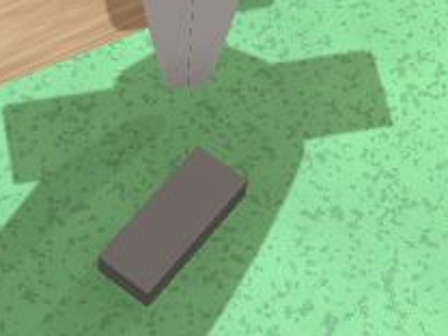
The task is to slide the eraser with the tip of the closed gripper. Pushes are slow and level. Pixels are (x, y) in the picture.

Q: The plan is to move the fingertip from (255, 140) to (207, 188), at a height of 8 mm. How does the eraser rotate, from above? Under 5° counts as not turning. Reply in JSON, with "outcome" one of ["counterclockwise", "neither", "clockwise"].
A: {"outcome": "neither"}
